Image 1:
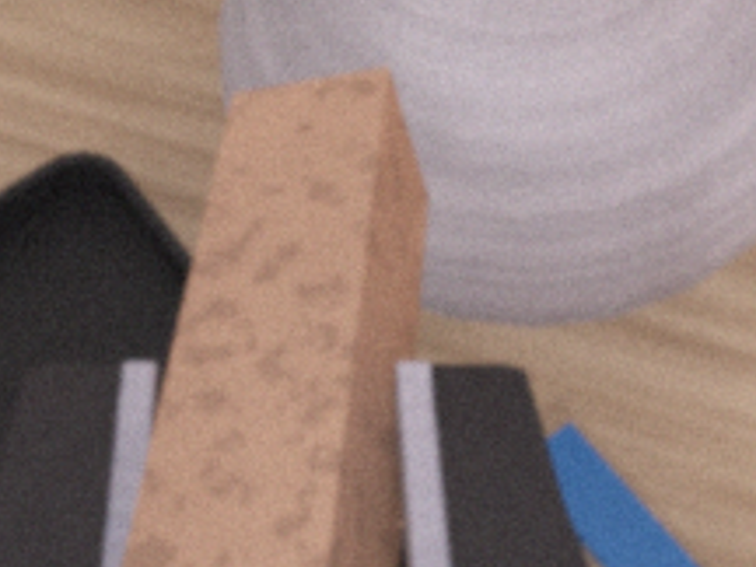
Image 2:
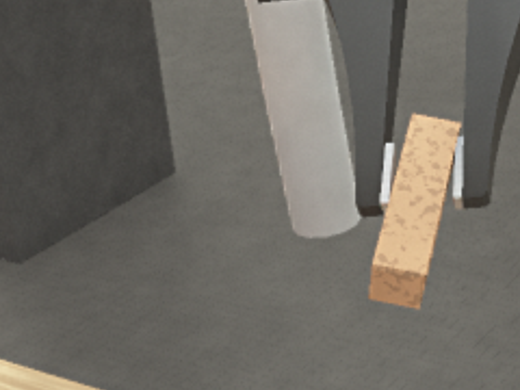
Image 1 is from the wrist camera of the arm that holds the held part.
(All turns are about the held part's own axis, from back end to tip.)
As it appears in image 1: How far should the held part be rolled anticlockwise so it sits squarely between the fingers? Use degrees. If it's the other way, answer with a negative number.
-16
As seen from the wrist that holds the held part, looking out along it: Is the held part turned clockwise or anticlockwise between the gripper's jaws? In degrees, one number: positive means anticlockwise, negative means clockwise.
+16
